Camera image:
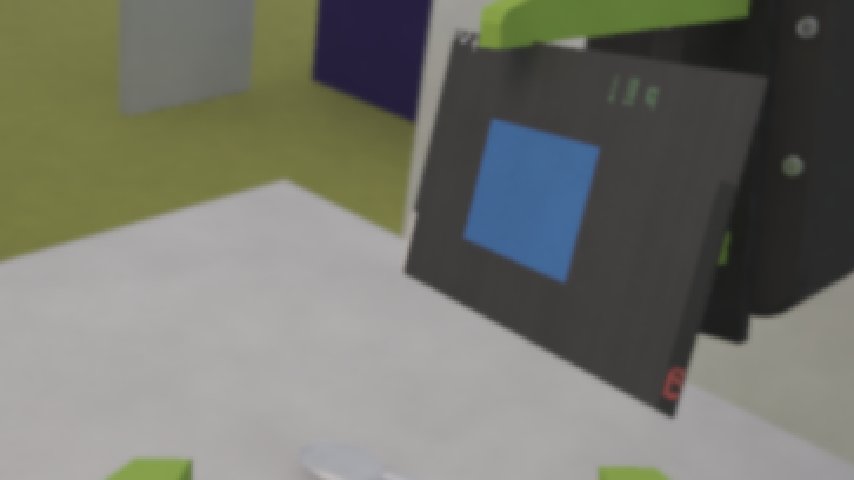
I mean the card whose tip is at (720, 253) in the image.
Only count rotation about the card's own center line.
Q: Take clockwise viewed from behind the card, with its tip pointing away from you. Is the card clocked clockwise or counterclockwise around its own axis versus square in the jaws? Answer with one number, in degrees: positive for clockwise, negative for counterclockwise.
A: -15

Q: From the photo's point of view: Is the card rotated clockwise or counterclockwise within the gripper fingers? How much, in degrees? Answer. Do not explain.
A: Clockwise, 15°

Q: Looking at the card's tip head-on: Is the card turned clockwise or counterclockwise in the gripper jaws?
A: Clockwise

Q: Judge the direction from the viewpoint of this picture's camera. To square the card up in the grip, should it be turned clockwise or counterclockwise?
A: Counterclockwise
